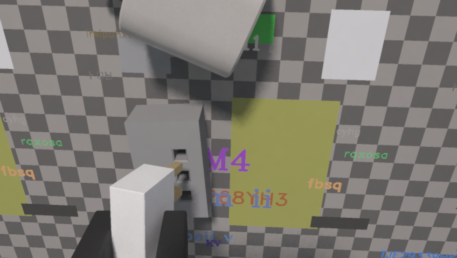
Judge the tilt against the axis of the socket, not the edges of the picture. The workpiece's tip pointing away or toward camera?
away
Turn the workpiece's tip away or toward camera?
toward
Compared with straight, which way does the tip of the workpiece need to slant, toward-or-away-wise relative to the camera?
Toward the camera
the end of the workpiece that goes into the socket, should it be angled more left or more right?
left
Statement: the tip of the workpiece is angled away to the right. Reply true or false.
true
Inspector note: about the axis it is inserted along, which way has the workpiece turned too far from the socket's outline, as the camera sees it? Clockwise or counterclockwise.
clockwise
